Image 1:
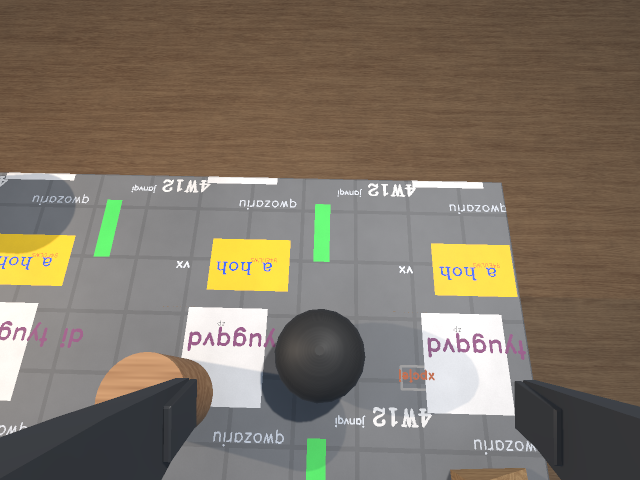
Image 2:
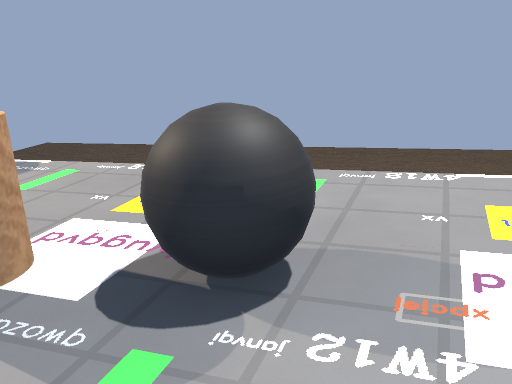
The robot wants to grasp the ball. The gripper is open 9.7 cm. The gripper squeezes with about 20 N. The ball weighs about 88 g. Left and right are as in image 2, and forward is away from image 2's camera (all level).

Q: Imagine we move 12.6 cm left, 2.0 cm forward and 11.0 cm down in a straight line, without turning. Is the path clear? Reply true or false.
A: true
